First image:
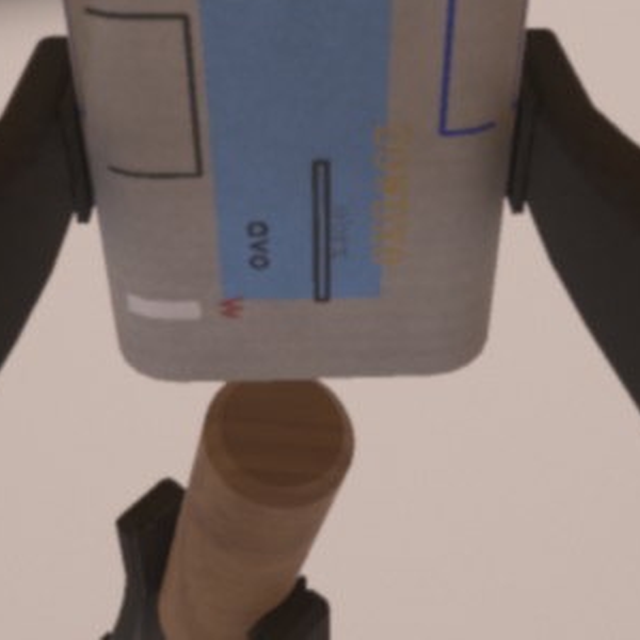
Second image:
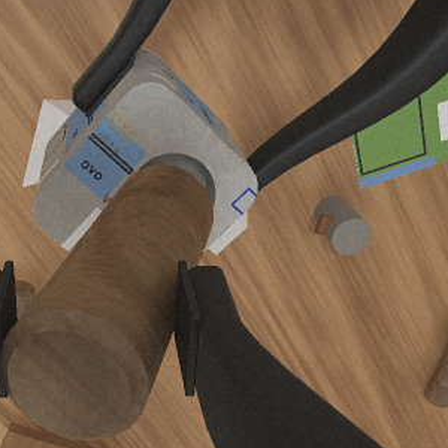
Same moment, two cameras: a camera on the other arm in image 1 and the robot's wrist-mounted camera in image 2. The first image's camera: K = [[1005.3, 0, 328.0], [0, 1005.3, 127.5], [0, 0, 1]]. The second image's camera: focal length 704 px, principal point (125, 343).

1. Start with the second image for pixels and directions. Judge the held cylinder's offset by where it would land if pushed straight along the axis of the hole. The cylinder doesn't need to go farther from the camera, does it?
Yes, it does.
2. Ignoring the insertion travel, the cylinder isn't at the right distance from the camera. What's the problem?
It's too close to the camera.
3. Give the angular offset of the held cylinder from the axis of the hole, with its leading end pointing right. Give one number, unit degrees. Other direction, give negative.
+15
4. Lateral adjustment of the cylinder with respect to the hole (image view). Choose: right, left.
Right
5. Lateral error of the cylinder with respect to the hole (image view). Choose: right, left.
Left
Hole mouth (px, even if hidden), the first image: (336, 268)
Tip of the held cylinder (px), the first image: (282, 426)
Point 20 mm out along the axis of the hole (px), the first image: (335, 381)
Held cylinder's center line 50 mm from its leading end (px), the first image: (230, 572)
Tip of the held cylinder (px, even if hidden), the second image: (165, 211)
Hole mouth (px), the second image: (172, 196)
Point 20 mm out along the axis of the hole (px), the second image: (180, 226)
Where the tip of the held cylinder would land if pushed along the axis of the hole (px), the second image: (155, 172)
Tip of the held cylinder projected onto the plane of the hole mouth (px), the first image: (276, 279)
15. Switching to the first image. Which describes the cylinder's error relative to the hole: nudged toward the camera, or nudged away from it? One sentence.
It's nudged toward the camera.
